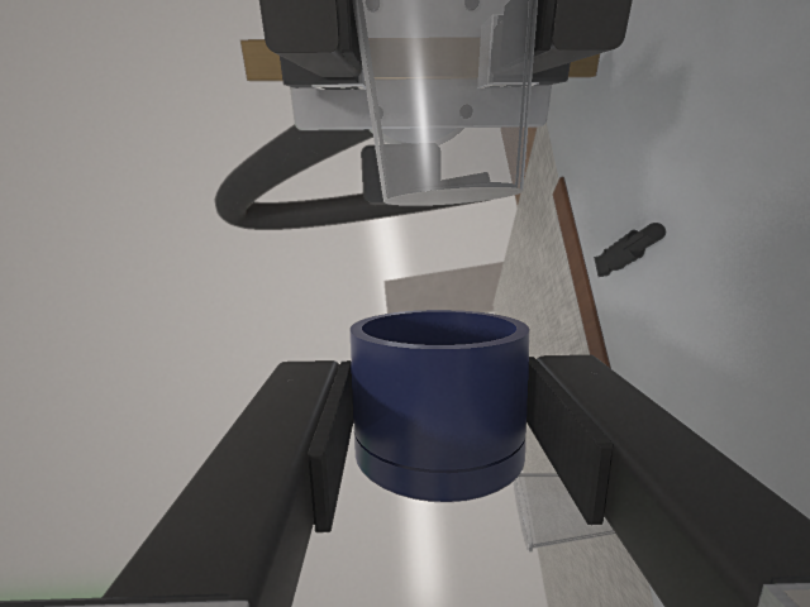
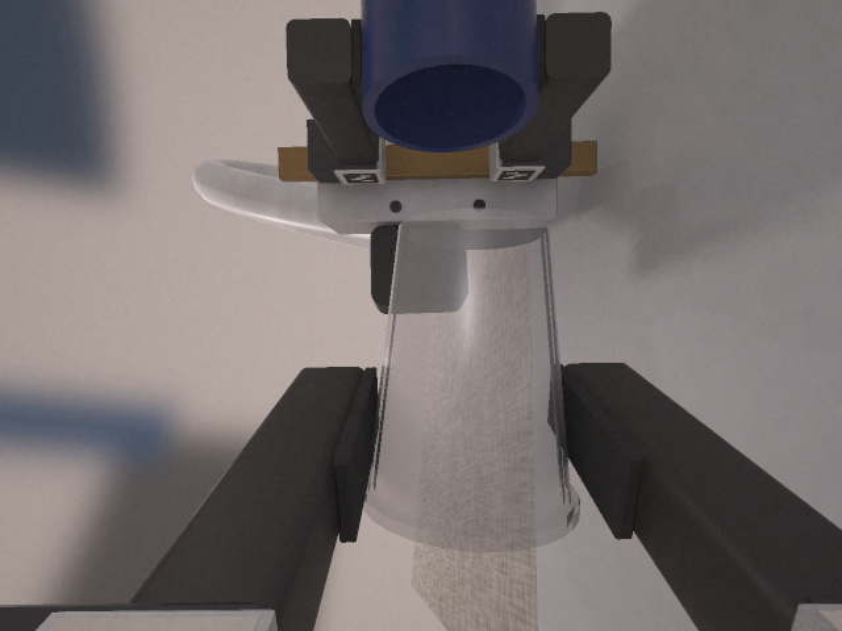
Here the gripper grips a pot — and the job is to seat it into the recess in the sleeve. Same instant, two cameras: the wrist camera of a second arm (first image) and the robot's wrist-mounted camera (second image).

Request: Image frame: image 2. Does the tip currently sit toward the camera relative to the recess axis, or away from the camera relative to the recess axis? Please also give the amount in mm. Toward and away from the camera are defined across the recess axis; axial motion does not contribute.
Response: 5 mm toward

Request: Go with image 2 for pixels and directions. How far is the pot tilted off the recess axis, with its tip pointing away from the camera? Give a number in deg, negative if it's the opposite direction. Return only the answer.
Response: 0

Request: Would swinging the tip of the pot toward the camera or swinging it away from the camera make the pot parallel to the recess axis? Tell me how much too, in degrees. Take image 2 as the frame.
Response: 0°

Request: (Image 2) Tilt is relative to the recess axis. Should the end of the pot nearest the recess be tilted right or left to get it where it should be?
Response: left

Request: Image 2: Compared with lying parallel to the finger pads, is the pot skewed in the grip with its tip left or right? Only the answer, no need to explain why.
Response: Right
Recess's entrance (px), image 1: (437, 325)
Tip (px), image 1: (451, 197)
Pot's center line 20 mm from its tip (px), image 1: (447, 98)
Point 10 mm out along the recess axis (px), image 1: (437, 278)
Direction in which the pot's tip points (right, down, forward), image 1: [0.06, 0.99, 0.16]
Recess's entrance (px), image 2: (449, 114)
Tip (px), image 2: (471, 230)
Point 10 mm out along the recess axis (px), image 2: (450, 159)
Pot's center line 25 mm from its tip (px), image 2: (469, 356)
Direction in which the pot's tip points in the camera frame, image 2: [0.03, -1.00, 0.04]
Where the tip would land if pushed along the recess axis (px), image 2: (469, 99)
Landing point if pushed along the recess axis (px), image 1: (451, 319)
